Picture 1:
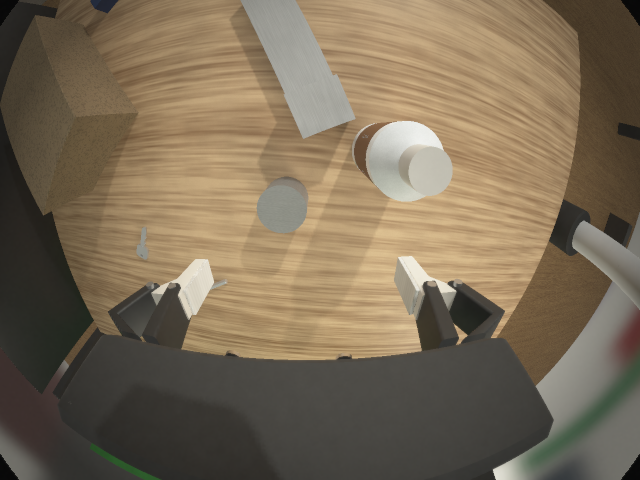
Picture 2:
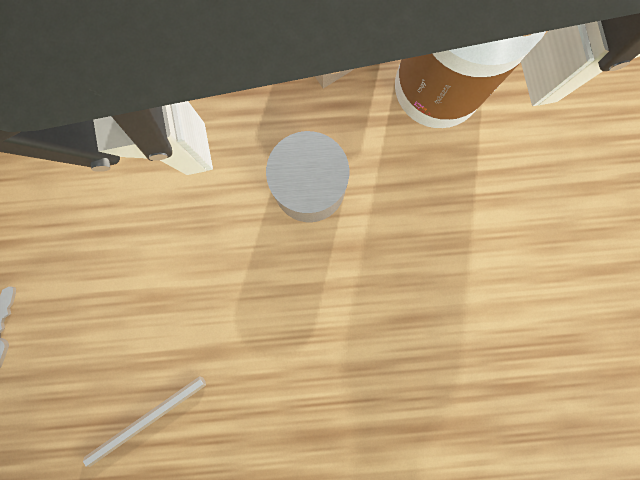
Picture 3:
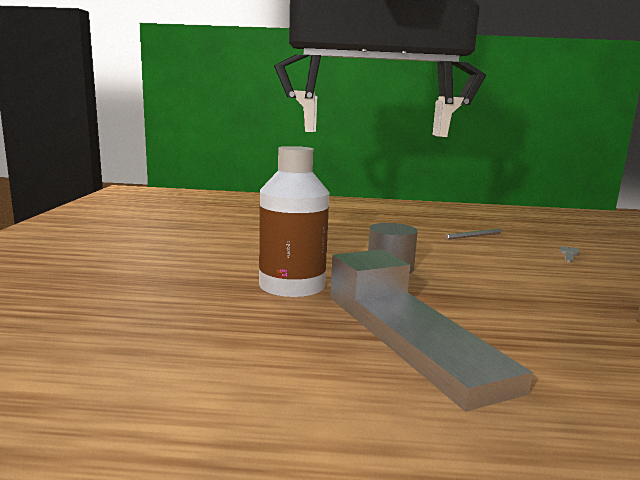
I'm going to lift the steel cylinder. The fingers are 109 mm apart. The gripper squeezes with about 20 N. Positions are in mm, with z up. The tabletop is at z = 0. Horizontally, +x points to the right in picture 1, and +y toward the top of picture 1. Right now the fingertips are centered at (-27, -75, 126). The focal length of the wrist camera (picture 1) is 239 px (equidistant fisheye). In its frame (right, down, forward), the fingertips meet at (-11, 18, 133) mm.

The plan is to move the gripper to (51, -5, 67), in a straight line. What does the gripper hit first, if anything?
Nothing

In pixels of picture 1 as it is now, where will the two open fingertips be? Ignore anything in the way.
(337, 138) and (470, 149)

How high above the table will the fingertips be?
67 mm

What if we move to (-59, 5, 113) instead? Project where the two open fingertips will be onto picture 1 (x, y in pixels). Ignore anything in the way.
(154, 140) and (342, 119)

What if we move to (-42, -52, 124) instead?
(182, 236) and (373, 232)

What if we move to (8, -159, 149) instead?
(278, 384) and (423, 374)

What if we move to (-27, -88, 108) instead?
(224, 273) and (385, 271)

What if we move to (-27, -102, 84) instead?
(237, 271) and (375, 269)

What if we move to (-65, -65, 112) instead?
(168, 246) and (329, 243)

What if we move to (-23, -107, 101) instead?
(237, 289) and (384, 287)

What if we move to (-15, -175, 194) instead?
(243, 443) and (402, 439)
